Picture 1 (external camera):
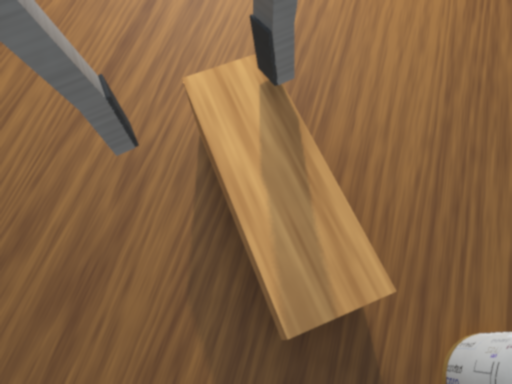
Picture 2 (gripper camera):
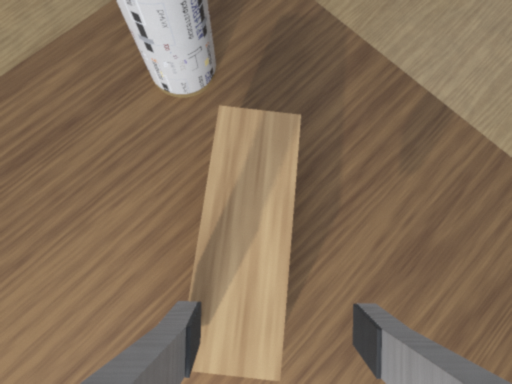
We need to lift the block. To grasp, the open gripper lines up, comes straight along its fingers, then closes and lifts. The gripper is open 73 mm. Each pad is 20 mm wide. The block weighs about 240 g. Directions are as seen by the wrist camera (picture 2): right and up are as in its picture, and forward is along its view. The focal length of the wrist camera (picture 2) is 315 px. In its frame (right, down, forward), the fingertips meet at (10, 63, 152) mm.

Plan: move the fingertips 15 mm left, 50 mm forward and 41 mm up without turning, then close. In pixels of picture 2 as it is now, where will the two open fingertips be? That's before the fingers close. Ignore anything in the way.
(191, 224) and (305, 227)

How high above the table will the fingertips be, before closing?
24 mm

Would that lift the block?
Yes.
